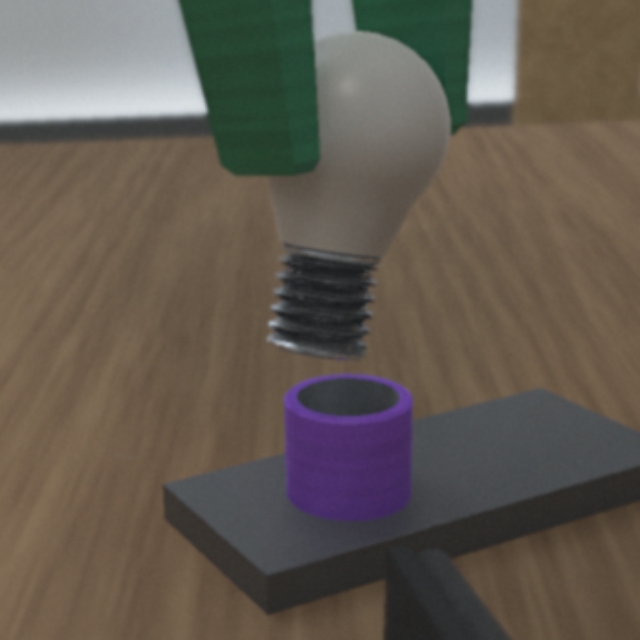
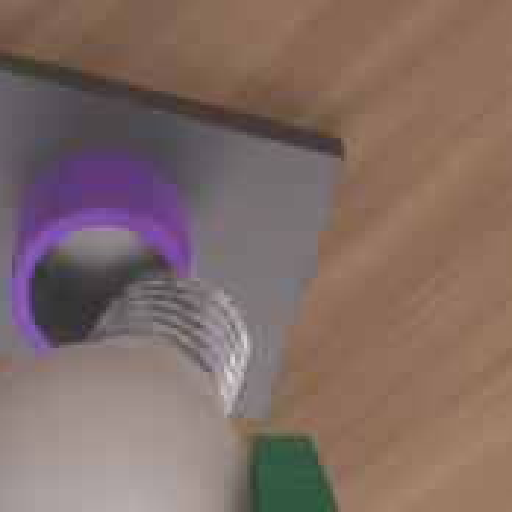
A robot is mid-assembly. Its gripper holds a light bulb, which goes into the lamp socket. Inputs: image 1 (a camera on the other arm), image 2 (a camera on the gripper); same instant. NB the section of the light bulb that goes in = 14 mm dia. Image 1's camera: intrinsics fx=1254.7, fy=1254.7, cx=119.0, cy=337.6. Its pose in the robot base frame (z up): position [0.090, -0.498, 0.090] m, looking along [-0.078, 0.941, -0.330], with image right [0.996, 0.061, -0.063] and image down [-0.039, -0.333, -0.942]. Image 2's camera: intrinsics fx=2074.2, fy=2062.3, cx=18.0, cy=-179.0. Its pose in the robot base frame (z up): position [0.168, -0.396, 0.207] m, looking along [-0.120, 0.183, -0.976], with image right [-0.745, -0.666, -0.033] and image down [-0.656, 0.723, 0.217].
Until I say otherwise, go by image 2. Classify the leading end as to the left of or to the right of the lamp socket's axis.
Right
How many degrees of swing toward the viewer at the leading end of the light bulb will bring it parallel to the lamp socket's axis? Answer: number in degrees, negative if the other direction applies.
0
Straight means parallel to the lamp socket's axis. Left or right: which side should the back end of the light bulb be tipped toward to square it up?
Right
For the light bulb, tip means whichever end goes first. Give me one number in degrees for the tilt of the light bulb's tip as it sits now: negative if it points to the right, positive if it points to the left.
-15°
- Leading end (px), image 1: x=315, y=350
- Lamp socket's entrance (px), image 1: x=348, y=396
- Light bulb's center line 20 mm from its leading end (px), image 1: x=339, y=203
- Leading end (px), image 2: x=177, y=336
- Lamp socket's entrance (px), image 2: x=102, y=295
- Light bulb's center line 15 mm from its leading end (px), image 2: x=138, y=415
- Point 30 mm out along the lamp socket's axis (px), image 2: x=104, y=455
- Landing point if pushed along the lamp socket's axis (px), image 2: x=173, y=293
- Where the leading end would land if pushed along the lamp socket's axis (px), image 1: x=316, y=410
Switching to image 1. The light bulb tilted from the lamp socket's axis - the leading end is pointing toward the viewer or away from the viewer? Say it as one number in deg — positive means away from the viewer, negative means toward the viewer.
-12
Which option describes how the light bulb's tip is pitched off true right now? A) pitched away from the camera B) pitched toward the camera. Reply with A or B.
B
